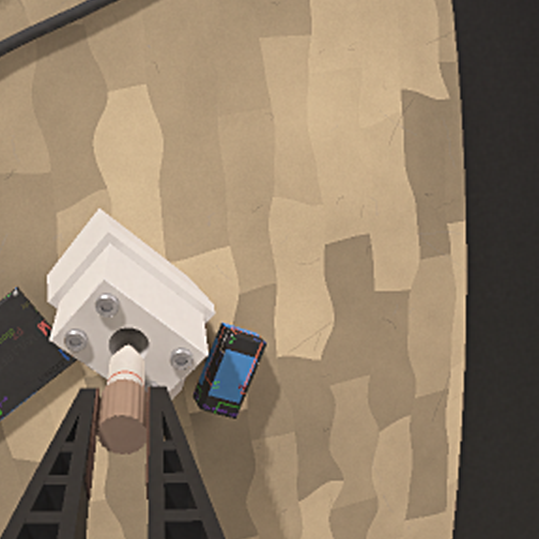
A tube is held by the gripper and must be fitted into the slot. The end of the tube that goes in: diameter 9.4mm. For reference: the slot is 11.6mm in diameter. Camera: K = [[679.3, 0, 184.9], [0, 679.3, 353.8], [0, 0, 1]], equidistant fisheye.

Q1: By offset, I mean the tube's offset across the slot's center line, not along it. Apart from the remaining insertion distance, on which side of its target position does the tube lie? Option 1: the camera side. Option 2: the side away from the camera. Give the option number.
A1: 1
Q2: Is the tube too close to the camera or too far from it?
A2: Too close
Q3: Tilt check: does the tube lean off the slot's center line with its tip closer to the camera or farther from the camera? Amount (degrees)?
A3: 0°
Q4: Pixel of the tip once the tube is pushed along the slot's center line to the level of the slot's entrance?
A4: [128, 342]
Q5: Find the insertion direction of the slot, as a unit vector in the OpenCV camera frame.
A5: [-0.04, -0.52, 0.85]
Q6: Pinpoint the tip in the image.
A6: [128, 348]
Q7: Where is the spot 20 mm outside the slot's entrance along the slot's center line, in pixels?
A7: [126, 385]
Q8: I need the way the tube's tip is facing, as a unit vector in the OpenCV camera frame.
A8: [-0.04, -0.52, 0.85]
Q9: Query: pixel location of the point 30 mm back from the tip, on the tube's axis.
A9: [123, 413]
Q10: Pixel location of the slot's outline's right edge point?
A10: [149, 347]
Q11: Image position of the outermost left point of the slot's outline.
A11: [108, 344]
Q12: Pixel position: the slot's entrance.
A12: [128, 345]
